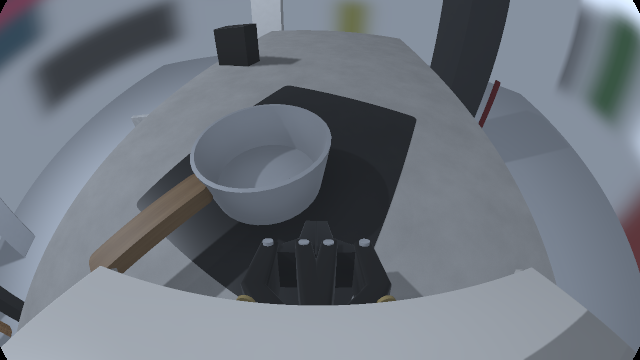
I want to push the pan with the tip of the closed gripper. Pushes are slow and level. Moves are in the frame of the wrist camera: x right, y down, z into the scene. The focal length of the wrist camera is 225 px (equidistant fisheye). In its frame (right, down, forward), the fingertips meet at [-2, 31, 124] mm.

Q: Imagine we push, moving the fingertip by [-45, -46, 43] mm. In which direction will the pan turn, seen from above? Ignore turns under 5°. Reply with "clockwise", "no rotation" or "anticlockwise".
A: no rotation

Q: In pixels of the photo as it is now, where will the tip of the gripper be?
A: [258, 161]
